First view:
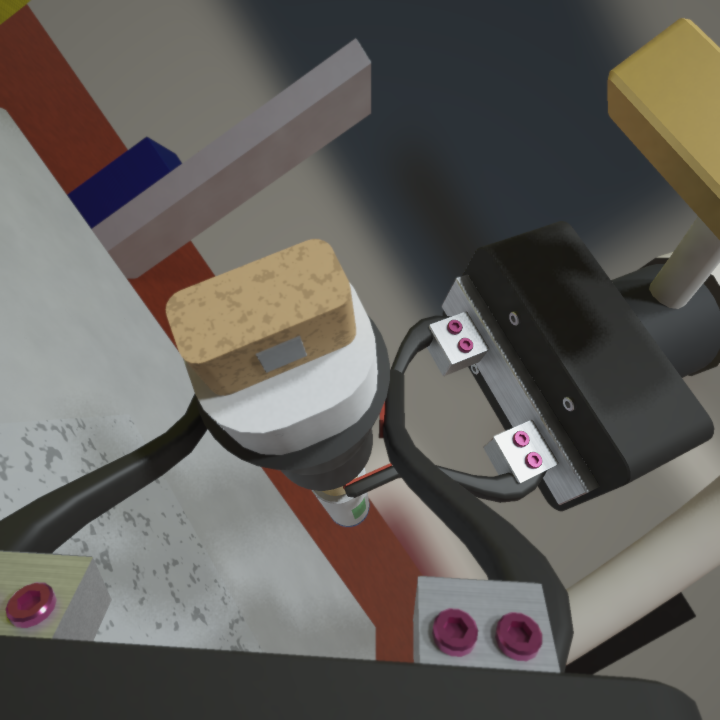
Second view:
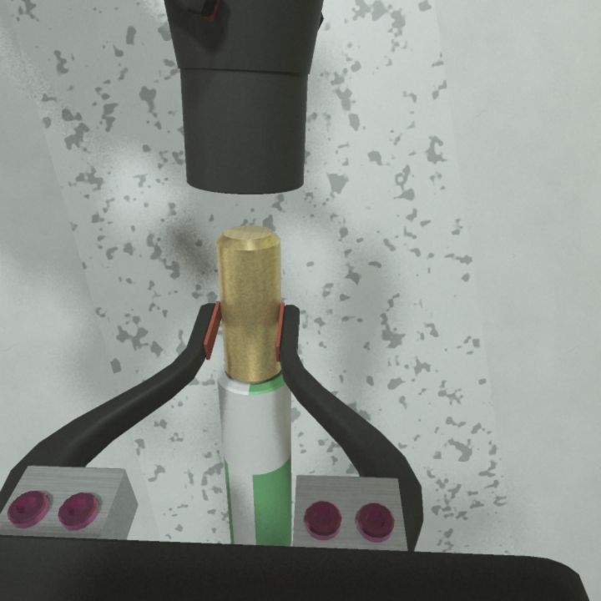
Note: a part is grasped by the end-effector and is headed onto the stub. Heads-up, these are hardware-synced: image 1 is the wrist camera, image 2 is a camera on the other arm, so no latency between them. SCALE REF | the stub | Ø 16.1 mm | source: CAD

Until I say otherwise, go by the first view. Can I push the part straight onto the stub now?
Yes. It's lined up and straight, so guide it straight on.
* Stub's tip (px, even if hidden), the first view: (326, 449)
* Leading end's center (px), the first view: (322, 440)
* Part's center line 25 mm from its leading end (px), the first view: (310, 413)
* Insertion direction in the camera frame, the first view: [0.03, 0.36, 0.93]
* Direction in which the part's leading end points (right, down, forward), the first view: [0.05, 0.38, 0.92]
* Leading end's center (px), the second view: (245, 182)
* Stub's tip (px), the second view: (248, 232)
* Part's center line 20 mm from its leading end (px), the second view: (245, 90)
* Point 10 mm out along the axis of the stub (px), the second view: (246, 191)
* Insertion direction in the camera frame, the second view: [0.00, 0.91, 0.42]
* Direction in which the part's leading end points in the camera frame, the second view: [-0.04, 0.91, 0.41]
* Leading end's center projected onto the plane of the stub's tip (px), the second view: (248, 232)
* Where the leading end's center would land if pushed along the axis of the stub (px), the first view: (326, 449)
